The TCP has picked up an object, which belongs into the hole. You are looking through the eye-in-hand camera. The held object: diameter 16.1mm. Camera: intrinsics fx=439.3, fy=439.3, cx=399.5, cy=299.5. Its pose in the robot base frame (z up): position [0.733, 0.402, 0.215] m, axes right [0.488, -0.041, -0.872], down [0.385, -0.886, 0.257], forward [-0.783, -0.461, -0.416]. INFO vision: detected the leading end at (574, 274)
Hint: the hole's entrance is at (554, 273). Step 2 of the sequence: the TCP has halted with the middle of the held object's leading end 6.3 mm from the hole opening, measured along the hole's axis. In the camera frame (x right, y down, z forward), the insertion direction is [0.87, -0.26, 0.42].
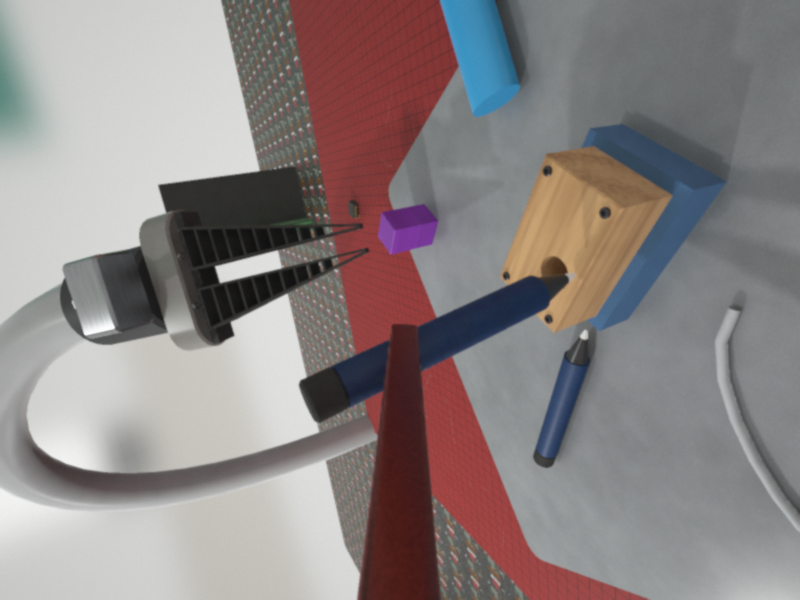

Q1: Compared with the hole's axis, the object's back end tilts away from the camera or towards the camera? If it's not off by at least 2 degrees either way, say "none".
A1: Away
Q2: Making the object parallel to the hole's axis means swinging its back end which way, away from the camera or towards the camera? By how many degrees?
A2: Towards, 4 degrees
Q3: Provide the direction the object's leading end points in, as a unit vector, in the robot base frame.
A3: [0.00, 0.12, -0.99]
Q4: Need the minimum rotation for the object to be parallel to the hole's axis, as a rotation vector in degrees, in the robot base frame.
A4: [-7, 0, 0]
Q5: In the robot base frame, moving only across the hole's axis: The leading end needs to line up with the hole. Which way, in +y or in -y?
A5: -y
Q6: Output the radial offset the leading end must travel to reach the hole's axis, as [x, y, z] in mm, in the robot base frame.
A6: [-16.6, -7.1, 0.0]
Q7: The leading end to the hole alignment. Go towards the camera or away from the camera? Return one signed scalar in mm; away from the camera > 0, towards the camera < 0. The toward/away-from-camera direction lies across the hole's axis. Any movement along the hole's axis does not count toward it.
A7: 17.7
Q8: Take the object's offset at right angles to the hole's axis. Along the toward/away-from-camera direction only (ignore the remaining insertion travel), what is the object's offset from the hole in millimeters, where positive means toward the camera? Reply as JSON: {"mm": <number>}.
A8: {"mm": 17.7}
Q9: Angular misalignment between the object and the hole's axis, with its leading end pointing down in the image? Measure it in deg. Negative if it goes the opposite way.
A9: -6
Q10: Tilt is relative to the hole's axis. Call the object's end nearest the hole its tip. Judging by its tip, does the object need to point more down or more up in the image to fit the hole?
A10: down
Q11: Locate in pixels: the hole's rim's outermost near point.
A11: (567, 269)
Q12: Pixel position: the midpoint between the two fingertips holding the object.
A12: (402, 349)
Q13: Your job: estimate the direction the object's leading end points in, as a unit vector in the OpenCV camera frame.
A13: [0.86, -0.36, 0.36]
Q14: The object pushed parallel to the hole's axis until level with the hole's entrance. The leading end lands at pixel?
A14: (583, 271)
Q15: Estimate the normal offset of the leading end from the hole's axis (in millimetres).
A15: 18.1 mm
